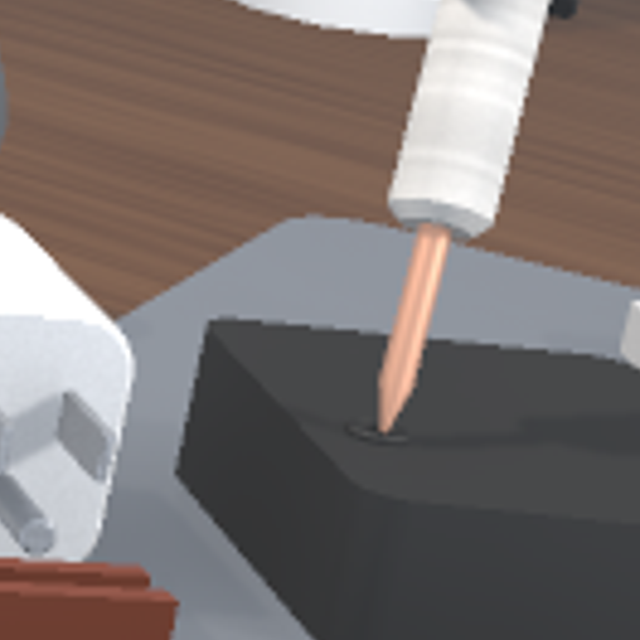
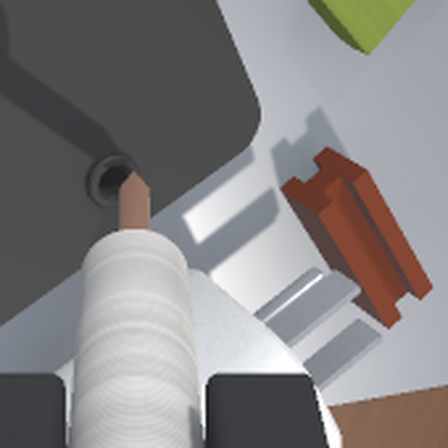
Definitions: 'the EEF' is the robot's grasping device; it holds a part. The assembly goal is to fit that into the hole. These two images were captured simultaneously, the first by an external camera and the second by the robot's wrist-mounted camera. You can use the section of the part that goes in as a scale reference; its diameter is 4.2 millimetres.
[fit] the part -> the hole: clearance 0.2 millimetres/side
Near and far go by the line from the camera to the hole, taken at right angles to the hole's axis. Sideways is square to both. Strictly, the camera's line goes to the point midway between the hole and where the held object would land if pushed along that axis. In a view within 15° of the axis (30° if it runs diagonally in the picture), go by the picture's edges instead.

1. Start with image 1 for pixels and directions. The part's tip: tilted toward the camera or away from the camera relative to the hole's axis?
Toward

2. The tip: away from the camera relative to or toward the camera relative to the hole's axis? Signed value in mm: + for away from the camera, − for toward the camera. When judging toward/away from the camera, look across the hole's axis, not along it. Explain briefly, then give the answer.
Image 1: tip at (384, 432), hole at (378, 426)
Image 2: tip at (134, 173), hole at (115, 183)
Let g be the gap along the axis, d the offset away from image 1's camera, and s the offset to the right in image 1
s ≈ 0.8 mm
In image 1 it looks -0.5 mm out along the axis: 0.96 g + 0.28 d = -0.5
In image 2 it looks -2.8 mm across the axis (down is positive): 0.77 d - 0.64 s = -2.8
Solving: g = 0.3 mm, d = -3.0 mm
=> -3.0

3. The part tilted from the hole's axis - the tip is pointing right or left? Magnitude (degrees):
1° left
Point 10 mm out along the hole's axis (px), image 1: (395, 353)
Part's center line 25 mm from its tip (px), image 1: (431, 247)
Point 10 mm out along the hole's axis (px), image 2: (148, 210)
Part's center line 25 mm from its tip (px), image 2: (134, 258)
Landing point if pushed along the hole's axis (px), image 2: (133, 173)
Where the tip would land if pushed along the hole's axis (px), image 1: (383, 434)

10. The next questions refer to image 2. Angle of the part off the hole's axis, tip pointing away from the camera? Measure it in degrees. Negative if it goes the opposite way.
20

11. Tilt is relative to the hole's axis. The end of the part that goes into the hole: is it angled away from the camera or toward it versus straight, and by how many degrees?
Away from the camera, 20°
